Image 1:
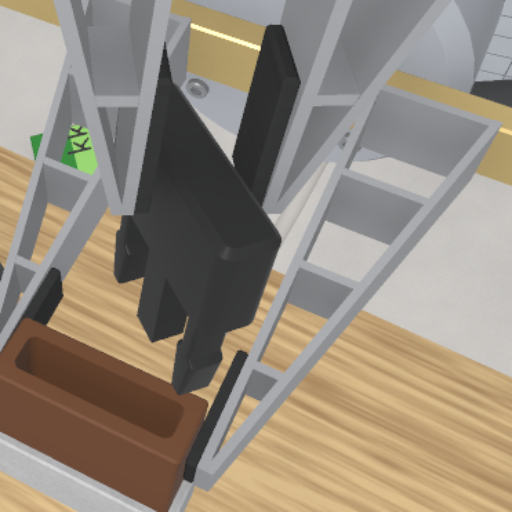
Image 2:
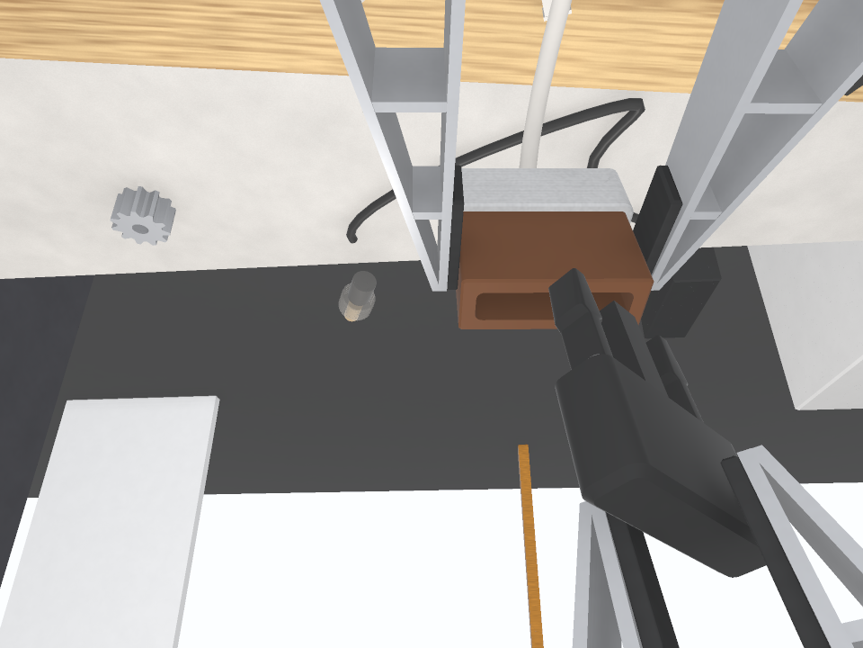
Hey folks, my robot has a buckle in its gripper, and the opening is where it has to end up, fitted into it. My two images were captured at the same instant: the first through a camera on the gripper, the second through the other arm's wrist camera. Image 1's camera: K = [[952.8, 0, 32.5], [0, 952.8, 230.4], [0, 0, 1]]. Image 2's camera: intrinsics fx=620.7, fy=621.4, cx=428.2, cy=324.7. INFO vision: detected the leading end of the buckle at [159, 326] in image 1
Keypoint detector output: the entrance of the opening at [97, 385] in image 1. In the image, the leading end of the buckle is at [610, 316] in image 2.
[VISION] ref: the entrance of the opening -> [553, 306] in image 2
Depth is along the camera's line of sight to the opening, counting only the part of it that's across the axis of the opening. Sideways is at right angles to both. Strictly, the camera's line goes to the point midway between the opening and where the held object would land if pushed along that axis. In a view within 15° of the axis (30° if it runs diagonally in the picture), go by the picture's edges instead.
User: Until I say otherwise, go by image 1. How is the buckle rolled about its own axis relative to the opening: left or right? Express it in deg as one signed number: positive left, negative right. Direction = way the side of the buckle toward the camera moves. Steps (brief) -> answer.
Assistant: Across its leading end, its midline runs from [143, 331] to [174, 321]
Matched to the opening, that would run from [152, 338] to [166, 313]
So it's rolled about 41° left
Answer: 41
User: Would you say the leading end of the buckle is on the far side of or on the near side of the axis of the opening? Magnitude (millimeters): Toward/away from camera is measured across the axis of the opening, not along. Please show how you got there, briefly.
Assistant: Image 1: leading end at [159, 326], opening at [97, 385]
Image 2: leading end at [610, 316], opening at [553, 306]
Let g be the gap along the axis, d the offset away from image 1's camera, and s the offset to the right in image 1
s ≈ 7.8 mm
In image 1 it looks 9.4 mm out along the axis: 0.48 g + 0.88 d - 0.05 s = 9.4
In image 2 it looks 3.3 mm out along the axis: 0.7 g - 0.71 d - 0.01 s = 3.3
Solving: g = 10.4 mm, d = 5.5 mm
Answer: 5.5 mm to the far side
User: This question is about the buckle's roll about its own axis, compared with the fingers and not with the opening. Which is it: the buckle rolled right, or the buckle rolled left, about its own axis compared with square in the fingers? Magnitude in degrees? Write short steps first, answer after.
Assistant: Across its leading end, its midline runs from [143, 331] to [174, 321]
Square in the fingers, that would run from [142, 326] to [176, 325]
So it's rolled about 19° right
Answer: 19° right
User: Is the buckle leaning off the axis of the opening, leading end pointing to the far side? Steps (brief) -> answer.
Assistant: Leading end at [159, 326]
30 mm back along its center line: [190, 187]
If it were straight, that would be at [182, 193]
The difference has a component of 7.0 px to the far side
At about 6.29 px/mm, that's 7.0 / 6.29 = 1.1 mm
Its back end leans asin(1.1 / 30) = 2° that way, so its leading end points to the near side
Answer: no
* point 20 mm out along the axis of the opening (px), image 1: [104, 313]
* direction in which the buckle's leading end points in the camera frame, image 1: [-0.02, 0.64, 0.77]
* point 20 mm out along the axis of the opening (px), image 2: [575, 399]
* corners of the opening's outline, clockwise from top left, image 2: [476, 292], [635, 292], [626, 319], [474, 320]
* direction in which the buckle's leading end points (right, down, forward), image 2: [-0.03, -0.67, 0.74]
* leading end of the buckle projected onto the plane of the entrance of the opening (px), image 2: [595, 271]
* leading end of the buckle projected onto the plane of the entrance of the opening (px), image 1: [153, 362]
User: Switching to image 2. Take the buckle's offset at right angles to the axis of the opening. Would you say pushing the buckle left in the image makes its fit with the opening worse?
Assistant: No
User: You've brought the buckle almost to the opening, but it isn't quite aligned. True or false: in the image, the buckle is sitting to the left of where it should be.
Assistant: False
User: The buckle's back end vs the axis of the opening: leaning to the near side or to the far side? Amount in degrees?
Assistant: 2° to the near side
